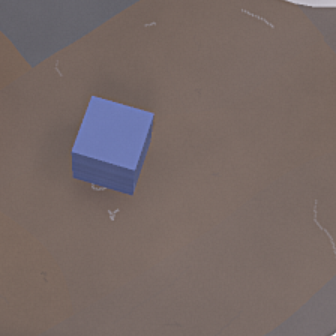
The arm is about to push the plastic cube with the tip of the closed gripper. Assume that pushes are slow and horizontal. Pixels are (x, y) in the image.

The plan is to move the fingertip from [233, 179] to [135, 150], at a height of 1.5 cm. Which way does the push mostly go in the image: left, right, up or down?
left

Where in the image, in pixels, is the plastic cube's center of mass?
[112, 146]

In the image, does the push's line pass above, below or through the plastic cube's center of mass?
Through it

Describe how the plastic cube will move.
It slides along with almost no turn.
